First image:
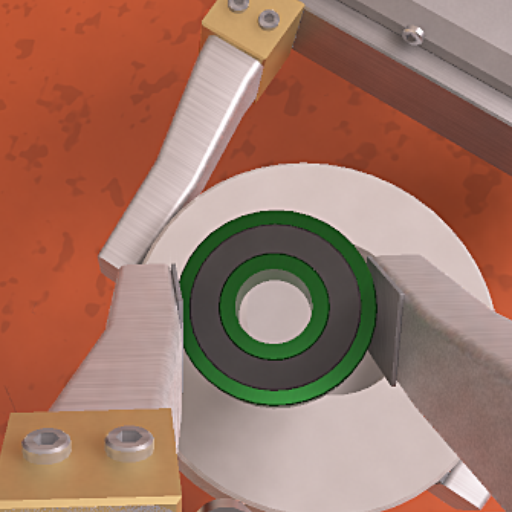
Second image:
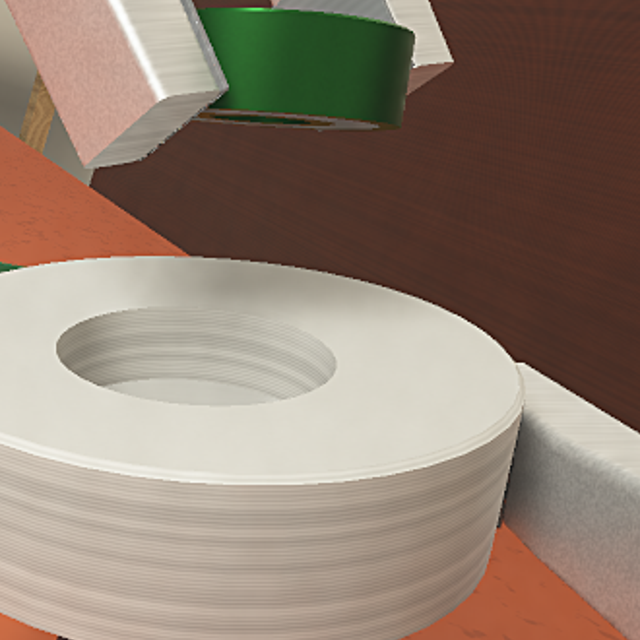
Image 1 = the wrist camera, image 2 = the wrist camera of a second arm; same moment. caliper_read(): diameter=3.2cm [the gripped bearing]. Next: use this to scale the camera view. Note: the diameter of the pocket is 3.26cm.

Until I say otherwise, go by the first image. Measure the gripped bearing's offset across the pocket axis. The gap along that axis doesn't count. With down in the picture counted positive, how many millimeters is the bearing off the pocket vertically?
6 mm

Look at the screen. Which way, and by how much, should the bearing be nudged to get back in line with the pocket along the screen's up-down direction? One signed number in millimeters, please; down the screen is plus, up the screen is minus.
-6 mm

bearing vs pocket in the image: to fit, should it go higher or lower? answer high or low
high

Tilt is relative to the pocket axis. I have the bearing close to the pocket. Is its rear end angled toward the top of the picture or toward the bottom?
Bottom

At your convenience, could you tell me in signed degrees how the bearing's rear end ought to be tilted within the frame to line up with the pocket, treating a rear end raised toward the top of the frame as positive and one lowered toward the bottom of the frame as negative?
+6°

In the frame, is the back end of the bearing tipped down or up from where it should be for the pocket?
down

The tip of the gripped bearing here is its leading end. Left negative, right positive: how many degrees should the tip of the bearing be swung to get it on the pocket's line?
-10°

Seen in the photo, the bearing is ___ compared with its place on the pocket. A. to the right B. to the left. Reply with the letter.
B

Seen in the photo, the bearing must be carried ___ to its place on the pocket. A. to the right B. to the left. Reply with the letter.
A

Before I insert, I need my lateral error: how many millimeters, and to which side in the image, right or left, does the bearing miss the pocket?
15 mm, left
